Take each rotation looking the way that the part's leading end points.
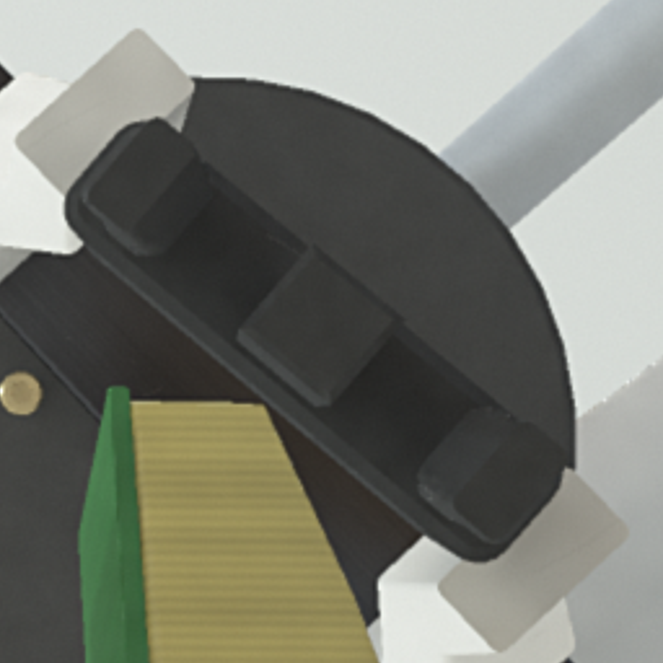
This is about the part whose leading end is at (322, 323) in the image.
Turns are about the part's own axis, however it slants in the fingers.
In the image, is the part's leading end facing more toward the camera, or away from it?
toward
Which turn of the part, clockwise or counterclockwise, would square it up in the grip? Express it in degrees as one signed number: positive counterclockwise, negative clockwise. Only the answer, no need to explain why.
6
